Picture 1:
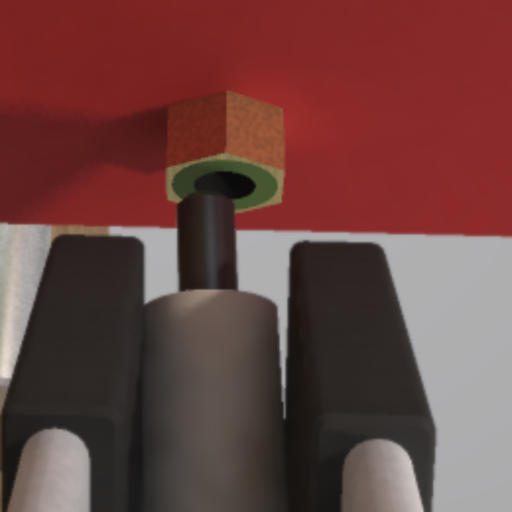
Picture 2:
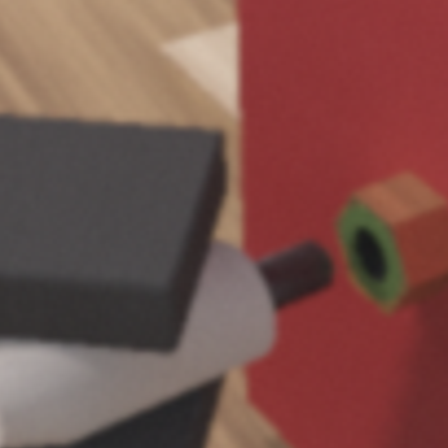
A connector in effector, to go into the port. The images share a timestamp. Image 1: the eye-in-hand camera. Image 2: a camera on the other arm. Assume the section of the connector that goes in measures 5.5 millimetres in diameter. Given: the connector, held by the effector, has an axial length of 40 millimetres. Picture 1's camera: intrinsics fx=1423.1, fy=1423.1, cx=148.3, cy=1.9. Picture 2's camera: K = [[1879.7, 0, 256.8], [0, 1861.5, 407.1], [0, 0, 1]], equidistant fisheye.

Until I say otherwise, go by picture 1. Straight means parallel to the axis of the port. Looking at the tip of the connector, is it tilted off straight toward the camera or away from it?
Toward
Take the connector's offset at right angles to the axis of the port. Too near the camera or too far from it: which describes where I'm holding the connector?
Too near the camera.
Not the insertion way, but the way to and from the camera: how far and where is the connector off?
3.6 mm too close to the camera
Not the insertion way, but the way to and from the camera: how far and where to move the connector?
3.6 mm farther from the camera
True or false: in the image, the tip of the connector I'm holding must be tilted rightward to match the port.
True
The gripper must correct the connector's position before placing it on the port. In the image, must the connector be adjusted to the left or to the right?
To the right
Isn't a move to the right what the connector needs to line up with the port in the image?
Yes
